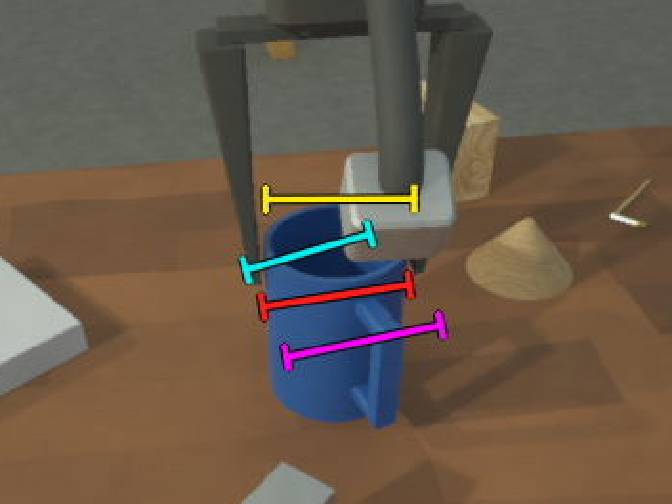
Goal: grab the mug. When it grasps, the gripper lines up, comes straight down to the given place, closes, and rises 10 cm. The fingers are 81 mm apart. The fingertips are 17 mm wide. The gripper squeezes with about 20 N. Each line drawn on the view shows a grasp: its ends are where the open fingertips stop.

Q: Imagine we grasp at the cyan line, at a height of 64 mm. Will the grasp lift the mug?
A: No
